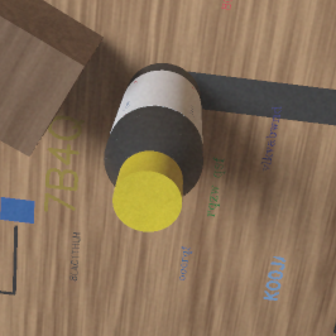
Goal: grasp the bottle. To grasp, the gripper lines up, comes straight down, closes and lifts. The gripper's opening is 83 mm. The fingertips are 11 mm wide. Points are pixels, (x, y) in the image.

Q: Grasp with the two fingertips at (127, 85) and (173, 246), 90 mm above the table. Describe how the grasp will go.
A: It's held firmly, and lifts cleanly.
